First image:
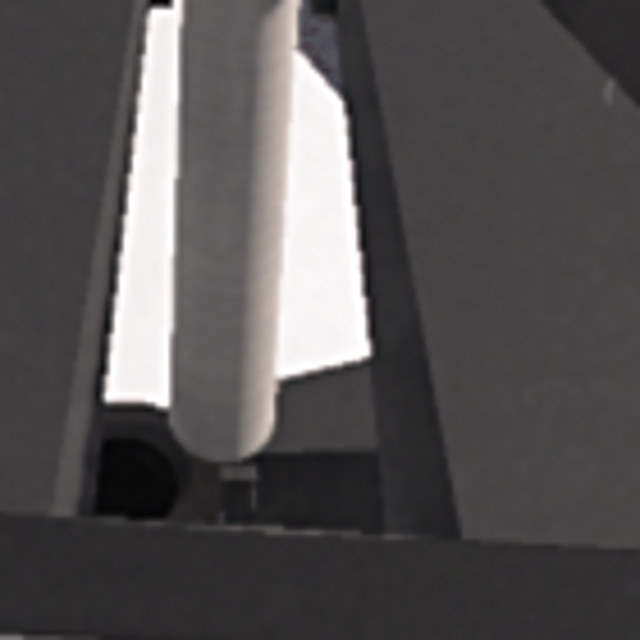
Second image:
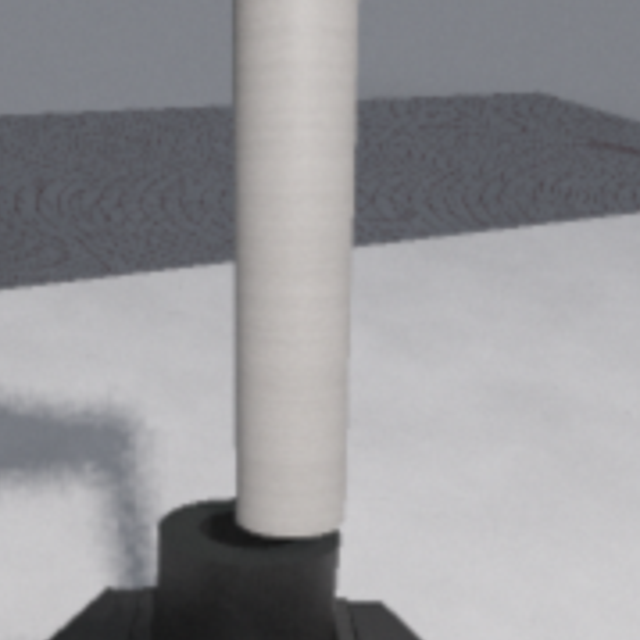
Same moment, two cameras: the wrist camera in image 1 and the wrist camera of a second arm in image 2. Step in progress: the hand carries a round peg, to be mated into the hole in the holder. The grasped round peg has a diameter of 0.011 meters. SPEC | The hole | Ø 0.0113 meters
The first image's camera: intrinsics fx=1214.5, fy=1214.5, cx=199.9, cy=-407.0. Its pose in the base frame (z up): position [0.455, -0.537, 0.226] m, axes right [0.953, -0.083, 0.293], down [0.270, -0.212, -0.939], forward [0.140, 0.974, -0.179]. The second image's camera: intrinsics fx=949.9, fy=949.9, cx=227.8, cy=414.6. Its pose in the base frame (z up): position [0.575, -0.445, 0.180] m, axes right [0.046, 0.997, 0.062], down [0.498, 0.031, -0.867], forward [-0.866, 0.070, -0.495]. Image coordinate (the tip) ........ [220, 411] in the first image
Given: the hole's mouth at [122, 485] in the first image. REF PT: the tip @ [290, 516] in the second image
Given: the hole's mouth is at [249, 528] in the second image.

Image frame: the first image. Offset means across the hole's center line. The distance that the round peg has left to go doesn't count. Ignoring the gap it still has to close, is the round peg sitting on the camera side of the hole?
No
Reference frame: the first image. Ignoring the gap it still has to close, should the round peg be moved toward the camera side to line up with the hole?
Yes
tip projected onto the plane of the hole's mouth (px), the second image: [286, 566]
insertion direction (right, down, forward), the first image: [-0.03, 0.98, 0.21]
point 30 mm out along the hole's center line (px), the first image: [129, 229]
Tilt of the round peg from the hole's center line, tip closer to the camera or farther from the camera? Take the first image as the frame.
farther
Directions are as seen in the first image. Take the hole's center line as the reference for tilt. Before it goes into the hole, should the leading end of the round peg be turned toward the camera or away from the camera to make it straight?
toward
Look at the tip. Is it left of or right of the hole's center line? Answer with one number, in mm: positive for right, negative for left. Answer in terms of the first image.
10
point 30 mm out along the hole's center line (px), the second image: [264, 258]
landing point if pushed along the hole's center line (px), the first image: [219, 454]
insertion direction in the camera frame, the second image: [-0.05, 0.97, 0.25]
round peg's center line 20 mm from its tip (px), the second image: [292, 318]
